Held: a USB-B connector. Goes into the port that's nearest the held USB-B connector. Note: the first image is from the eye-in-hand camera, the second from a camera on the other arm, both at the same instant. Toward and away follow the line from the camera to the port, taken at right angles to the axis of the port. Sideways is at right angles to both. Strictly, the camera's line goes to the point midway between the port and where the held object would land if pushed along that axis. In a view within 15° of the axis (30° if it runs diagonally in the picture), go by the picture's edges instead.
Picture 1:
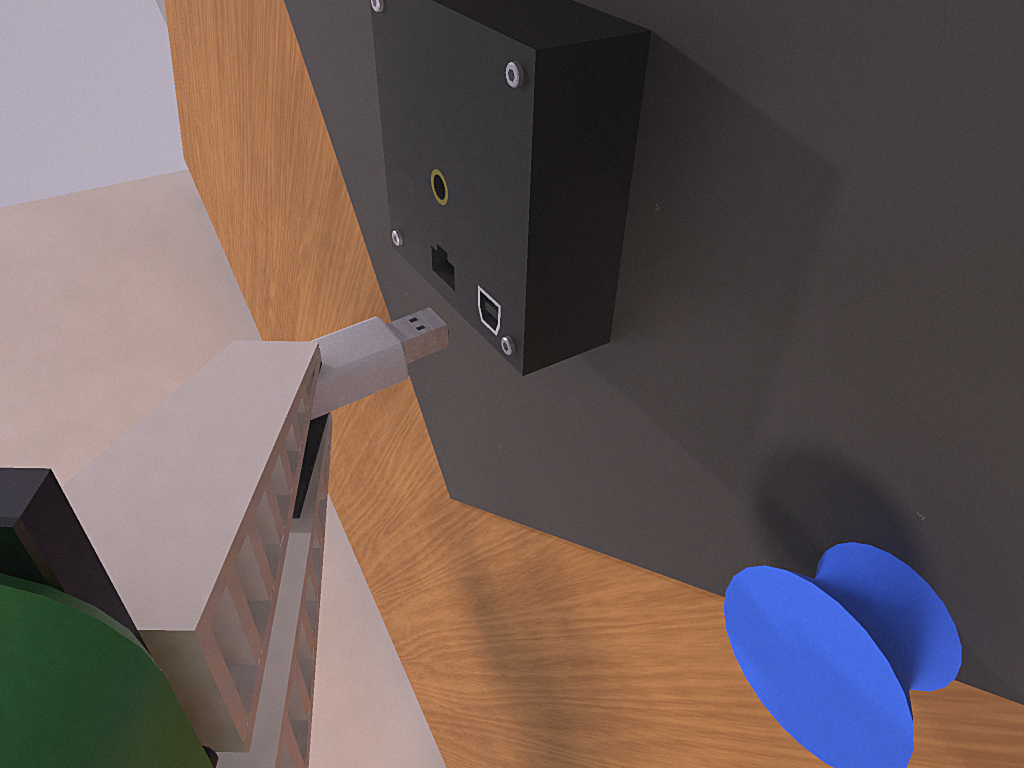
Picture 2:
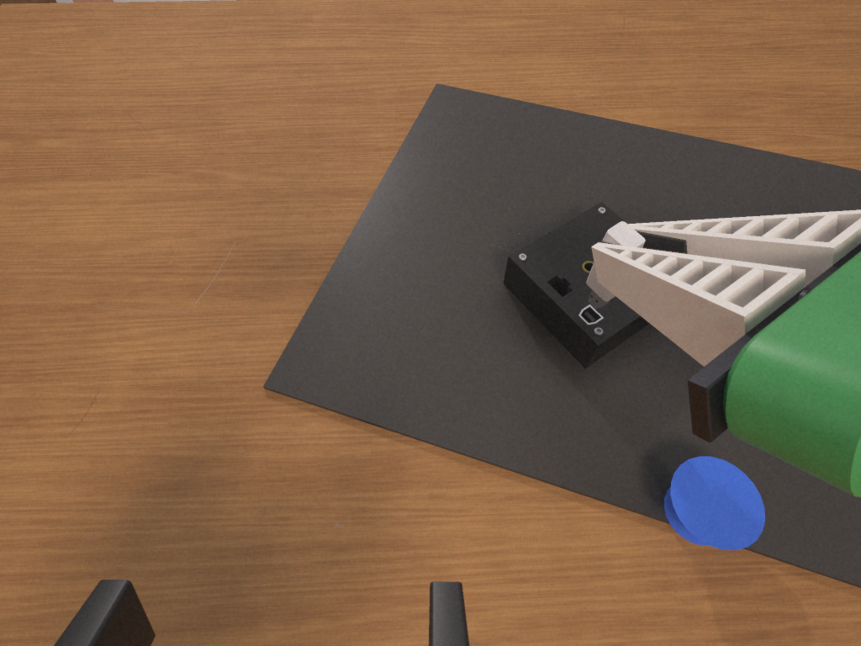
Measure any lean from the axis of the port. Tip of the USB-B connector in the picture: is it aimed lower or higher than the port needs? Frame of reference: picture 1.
higher
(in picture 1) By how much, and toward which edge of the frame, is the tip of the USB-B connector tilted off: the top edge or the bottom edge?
3° toward the top edge
